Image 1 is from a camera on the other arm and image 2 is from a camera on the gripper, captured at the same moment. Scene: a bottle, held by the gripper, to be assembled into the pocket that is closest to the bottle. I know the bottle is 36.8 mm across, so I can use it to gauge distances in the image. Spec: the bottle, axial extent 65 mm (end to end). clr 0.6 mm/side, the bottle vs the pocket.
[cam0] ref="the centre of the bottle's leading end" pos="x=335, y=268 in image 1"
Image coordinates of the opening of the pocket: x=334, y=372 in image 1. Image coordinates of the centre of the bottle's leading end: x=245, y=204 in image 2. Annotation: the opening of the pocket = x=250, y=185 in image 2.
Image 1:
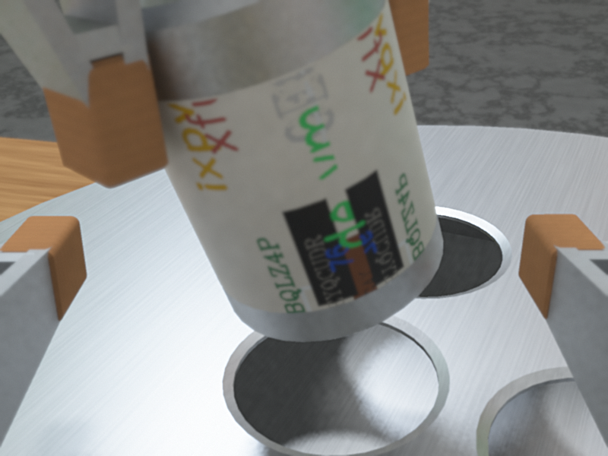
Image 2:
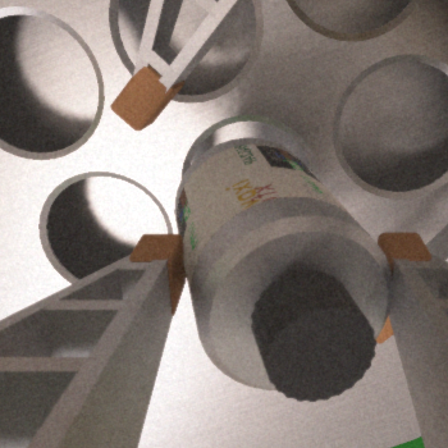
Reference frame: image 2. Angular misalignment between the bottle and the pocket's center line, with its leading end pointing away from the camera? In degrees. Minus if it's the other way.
-2
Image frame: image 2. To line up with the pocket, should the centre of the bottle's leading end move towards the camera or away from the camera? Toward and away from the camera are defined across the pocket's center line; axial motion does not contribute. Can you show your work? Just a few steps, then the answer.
Image 2: leading end at x=245, y=204, pocket at x=250, y=185
Image 1: leading end at x=335, y=268, pocket at x=334, y=372
Let g be the gap along the axis, d the offset away from image 2's camera, and s the offset to the right in image 2
s ≈ -0.5 mm
In image 2 it looks 5.2 mm out along the axis: 0.27 g + 0.96 d = 5.2
In image 1 it looks 17.1 mm out along the axis: 0.75 g + 0.56 d - 0.35 s = 17.1
Solving: g = 23.4 mm, d = -1.2 mm
So: Away
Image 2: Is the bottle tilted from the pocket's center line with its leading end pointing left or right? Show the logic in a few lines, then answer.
Leading end at x=245, y=204
50 mm back along its center line: x=296, y=305
If it were straight, that would be at x=228, y=288
The difference has a component of 70.4 px right
At about 5.55 px/mm, that's 70.4 / 5.55 = 12.7 mm
Its tail end leans asin(12.7 / 50) = 15° that way, so its leading end points left
So: Left
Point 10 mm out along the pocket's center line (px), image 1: x=332, y=329
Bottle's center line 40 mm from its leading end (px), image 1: x=258, y=50
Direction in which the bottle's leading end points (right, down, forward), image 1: [0.29, 0.78, 0.56]
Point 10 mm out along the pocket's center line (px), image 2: x=248, y=194
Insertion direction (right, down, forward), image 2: [0.00, -0.36, 0.93]
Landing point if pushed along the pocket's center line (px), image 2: x=249, y=181
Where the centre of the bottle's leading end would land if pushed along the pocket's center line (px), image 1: x=339, y=374
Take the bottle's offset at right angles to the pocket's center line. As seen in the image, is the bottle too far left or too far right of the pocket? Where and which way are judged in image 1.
Too far right
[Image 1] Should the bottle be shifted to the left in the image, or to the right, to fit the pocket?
It should be shifted to the left.
